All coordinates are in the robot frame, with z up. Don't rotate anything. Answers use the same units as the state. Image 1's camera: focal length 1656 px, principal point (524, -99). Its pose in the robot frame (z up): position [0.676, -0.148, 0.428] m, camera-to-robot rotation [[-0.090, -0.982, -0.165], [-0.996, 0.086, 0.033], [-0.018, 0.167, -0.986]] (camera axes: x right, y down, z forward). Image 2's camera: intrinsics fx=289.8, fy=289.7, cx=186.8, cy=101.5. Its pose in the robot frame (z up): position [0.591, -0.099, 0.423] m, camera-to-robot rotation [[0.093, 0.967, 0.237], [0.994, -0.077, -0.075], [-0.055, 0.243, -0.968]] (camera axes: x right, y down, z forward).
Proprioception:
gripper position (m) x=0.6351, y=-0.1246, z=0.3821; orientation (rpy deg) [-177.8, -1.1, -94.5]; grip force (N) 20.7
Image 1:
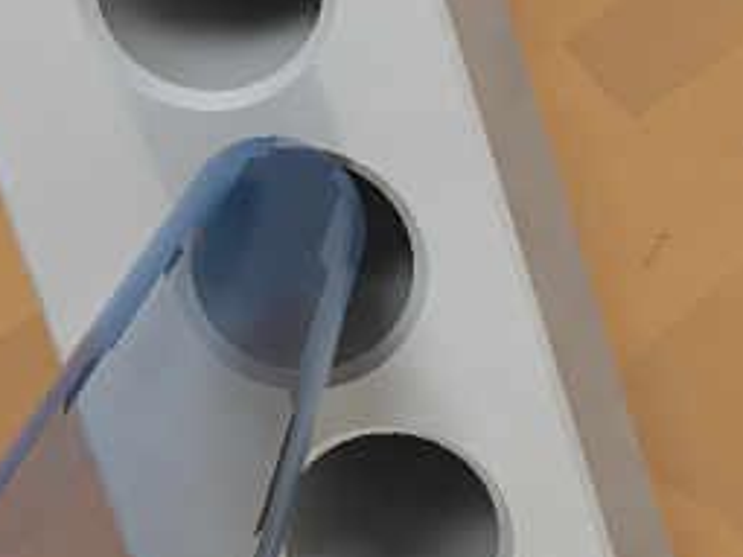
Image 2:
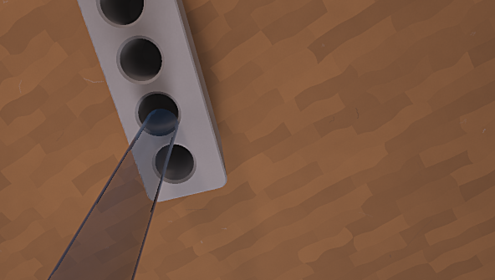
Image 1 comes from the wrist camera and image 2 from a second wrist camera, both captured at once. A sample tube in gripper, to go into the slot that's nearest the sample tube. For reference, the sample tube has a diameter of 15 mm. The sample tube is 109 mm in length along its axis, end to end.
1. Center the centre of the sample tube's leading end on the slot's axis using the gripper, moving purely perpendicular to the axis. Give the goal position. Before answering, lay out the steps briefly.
Now at x=0.6351, y=-0.1246, z=0.3821
Move by x=-0.0044, y=-0.0015, z=0.0000
x: 0.6351 - 0.0044 = 0.6307
y: -0.1246 - 0.0015 = -0.1261
z: 0.3821 + 0.0000 = 0.3821
=> x=0.6307, y=-0.1261, z=0.3821
